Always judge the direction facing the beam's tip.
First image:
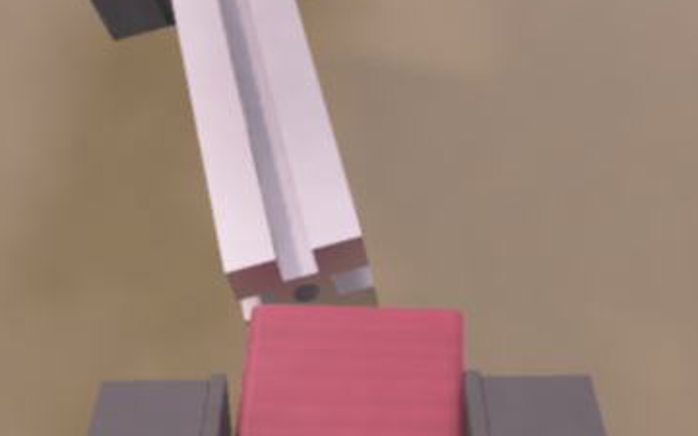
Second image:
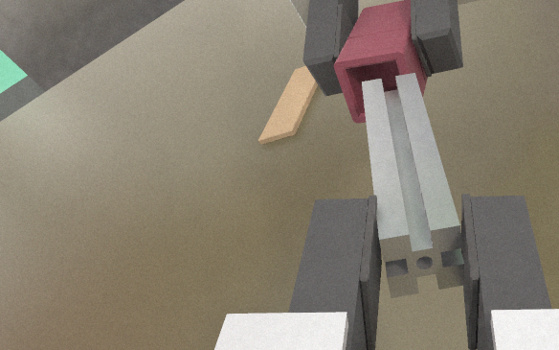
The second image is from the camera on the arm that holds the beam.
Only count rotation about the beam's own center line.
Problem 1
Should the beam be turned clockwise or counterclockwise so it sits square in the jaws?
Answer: counterclockwise
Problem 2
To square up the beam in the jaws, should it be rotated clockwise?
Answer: no
